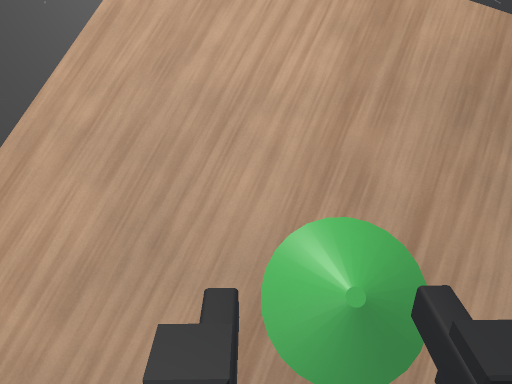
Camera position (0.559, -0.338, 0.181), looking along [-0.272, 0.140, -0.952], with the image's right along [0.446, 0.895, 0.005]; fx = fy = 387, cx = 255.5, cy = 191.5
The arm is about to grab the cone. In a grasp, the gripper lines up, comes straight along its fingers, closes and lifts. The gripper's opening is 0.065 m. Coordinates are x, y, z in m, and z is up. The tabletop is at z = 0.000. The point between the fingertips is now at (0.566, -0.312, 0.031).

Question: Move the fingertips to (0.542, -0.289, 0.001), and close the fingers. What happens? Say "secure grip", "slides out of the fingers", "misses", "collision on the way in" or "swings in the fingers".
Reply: collision on the way in

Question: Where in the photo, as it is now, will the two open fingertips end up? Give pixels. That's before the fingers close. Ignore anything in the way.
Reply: (261, 234) and (399, 232)

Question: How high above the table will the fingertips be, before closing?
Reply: 0.001 m
